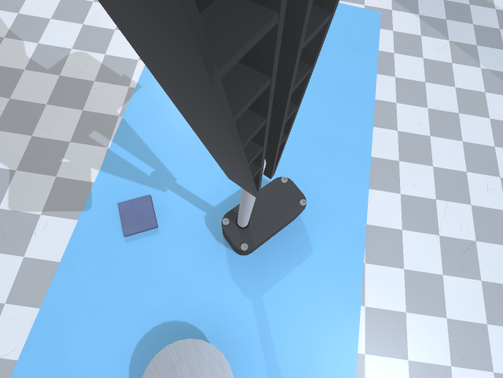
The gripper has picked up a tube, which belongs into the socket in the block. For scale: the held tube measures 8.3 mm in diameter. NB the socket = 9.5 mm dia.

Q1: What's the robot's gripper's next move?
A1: It's lined up and straight, so guide it straight in.
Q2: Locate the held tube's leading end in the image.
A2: (242, 221)
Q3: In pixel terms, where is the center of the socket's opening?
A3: (242, 222)
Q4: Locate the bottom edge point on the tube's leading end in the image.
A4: (242, 227)
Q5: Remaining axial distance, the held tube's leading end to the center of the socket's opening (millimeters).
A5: Hard to tell when looking along the axis: probably 0 to 12 mm. A look from the side would settle it.
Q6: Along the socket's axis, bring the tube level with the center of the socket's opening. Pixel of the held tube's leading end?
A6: (242, 222)
